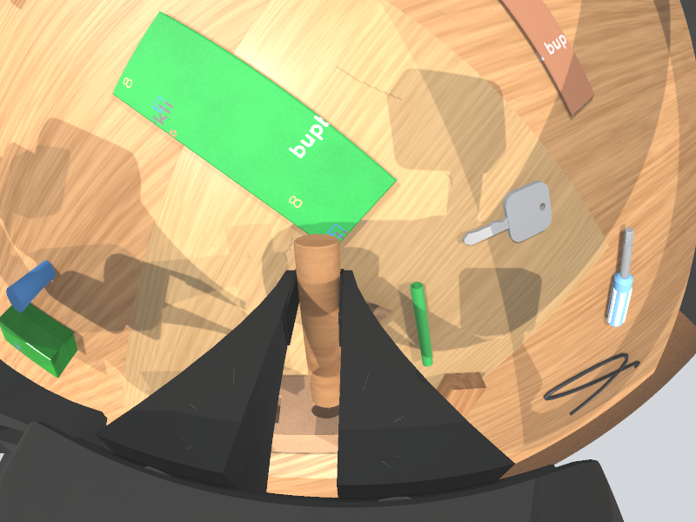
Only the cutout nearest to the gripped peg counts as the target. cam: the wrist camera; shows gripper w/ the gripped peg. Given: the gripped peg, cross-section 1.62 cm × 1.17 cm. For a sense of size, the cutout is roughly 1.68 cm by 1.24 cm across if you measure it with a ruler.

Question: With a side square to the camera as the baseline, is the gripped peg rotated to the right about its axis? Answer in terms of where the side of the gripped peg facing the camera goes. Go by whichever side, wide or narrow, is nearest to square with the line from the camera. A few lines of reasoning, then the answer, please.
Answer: Across its leading end, its midline runs from (313, 398) to (341, 399)
Square to the camera, that would run from (313, 400) to (341, 398)
So it's rolled about 7° to the left
=> no
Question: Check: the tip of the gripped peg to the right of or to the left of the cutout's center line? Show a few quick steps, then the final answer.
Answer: Leading end at (327, 399), cutout at (326, 408)
Gap along the axis ≈ 9.4 mm
Pushed straight in, it lands at (328, 408)
Its miss has a component of 1.6 px to the right
Scale that way ≈ 1.8 px/mm
Offset = 1.6 / 1.8 = 0.9 mm
=> right
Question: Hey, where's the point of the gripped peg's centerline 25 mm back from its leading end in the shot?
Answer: (324, 369)
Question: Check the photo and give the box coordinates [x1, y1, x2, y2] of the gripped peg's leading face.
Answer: [313, 391, 341, 407]
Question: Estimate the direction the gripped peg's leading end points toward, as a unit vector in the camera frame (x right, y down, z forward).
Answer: [0.00, 0.88, 0.48]
